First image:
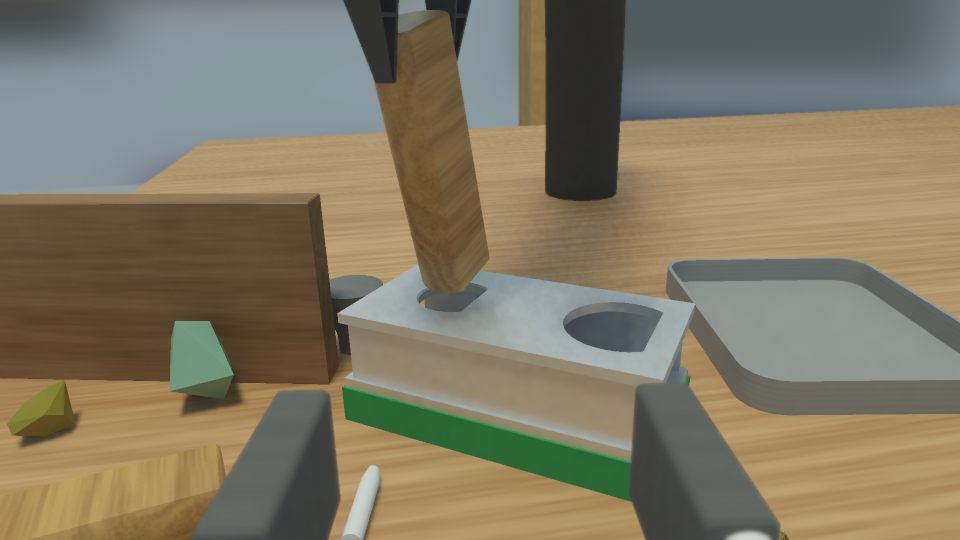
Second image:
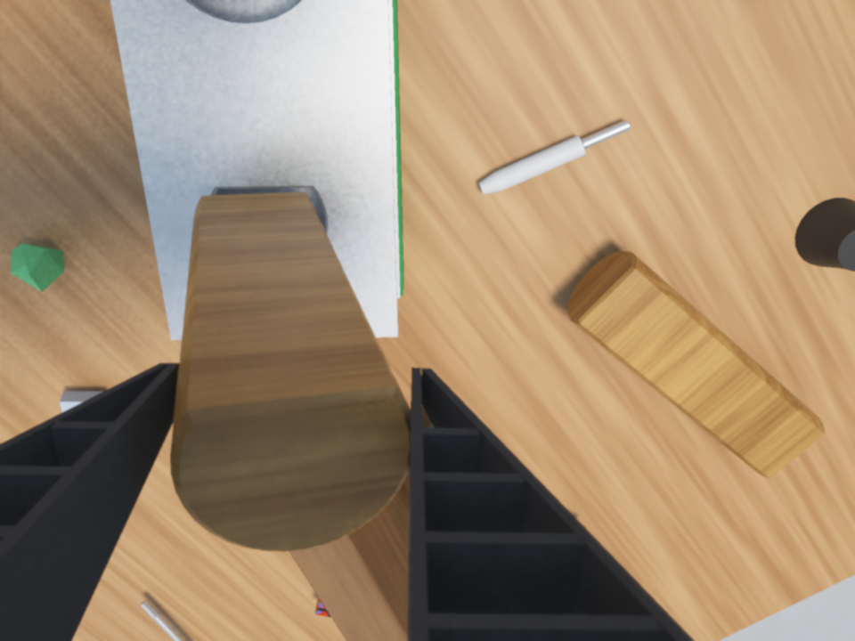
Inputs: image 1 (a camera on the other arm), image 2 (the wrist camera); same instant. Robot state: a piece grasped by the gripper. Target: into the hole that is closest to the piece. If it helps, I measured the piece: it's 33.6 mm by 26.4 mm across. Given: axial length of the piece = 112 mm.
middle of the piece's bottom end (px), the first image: (458, 273)
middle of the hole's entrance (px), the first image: (454, 296)
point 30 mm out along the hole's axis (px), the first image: (452, 234)
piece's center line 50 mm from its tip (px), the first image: (438, 175)
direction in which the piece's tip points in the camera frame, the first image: [0.15, 0.82, 0.55]
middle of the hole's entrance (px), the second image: (267, 221)
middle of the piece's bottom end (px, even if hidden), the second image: (256, 226)
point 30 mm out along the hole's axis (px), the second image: (244, 254)
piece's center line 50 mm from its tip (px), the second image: (268, 293)
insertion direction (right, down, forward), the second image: [-0.02, -0.40, 0.91]
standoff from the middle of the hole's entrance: 0.0111 m
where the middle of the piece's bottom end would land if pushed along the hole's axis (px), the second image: (264, 215)
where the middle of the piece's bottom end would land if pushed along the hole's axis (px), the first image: (459, 296)
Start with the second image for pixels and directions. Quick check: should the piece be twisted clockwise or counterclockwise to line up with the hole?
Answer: counterclockwise
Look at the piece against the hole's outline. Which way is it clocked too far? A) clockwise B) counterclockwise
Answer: A
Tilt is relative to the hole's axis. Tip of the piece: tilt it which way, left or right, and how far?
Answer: 14.9° to the right
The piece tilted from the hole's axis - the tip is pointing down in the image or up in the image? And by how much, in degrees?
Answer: up, 0.8°
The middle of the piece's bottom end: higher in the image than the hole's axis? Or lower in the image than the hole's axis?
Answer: higher
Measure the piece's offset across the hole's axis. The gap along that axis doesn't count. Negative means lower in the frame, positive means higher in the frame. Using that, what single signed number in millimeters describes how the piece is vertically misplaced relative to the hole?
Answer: +1.9 mm
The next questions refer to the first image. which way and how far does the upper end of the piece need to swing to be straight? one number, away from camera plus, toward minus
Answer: +12.7°
